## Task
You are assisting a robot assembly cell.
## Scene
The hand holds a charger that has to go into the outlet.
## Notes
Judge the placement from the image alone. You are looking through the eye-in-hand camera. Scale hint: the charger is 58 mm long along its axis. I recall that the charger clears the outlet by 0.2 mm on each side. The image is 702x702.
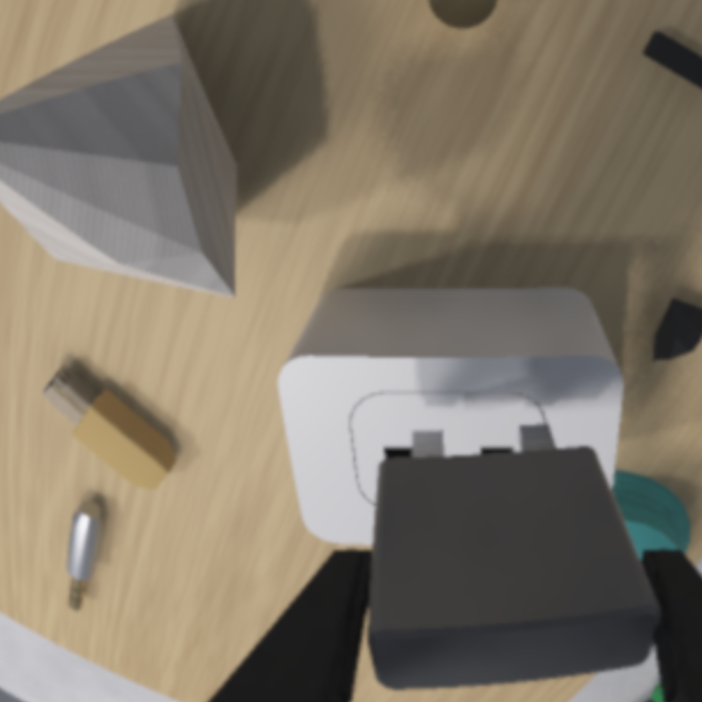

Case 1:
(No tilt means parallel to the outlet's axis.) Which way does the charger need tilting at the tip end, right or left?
Right
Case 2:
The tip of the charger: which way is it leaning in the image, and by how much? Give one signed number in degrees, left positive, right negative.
3.8°
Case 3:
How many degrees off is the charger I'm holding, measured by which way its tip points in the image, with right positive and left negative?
-3.8°
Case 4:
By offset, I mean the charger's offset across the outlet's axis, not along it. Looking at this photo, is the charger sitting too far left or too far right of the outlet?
It's sitting too far right.
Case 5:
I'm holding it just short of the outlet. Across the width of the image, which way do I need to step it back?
To the left.
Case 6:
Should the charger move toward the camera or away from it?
away
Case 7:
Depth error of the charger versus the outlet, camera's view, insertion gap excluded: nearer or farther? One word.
nearer
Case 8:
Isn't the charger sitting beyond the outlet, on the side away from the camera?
No
